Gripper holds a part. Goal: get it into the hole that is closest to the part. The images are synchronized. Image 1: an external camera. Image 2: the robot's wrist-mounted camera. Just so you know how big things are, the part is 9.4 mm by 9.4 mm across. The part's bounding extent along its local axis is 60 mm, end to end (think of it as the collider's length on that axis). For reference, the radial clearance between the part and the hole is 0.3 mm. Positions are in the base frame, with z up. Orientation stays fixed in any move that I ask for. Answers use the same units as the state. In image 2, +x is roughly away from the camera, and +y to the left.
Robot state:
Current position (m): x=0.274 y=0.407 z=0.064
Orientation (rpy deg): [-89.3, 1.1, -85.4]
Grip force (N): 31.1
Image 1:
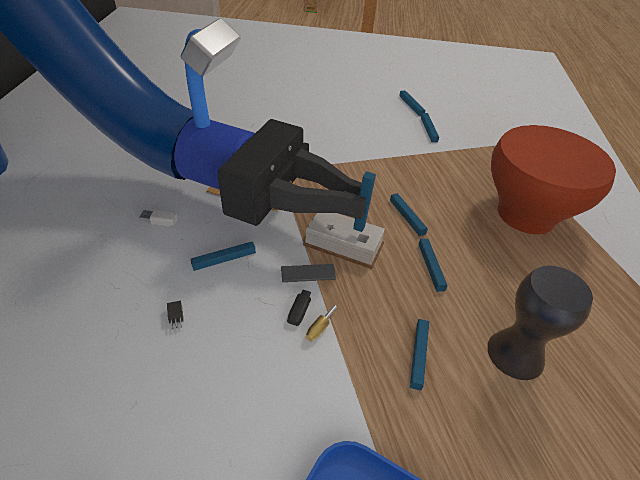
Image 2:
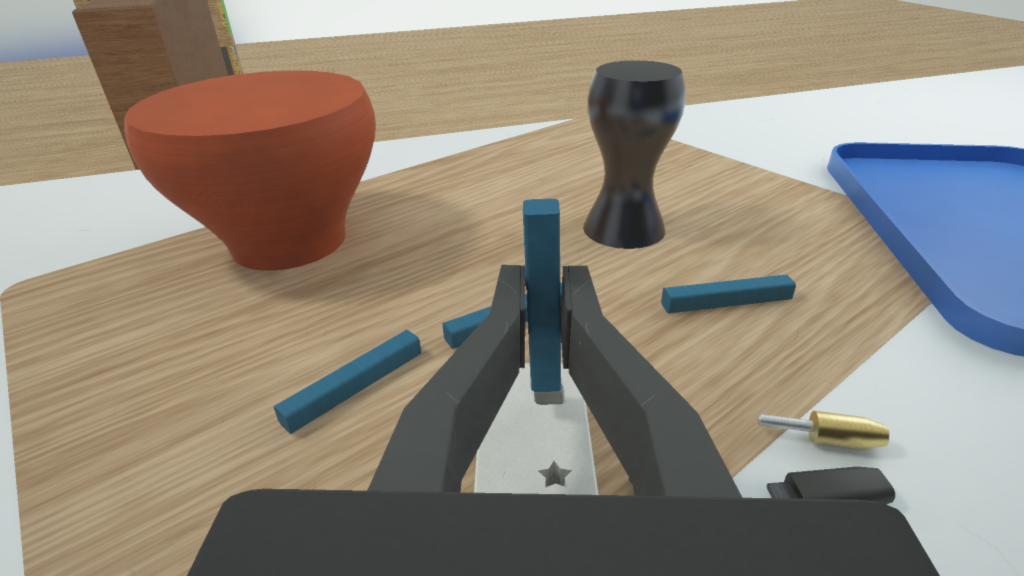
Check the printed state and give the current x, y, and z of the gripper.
x=0.274 y=0.407 z=0.064

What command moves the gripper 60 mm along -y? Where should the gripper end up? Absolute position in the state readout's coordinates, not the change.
x=0.274 y=0.347 z=0.064

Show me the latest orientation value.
[-89.3, 1.1, -85.4]
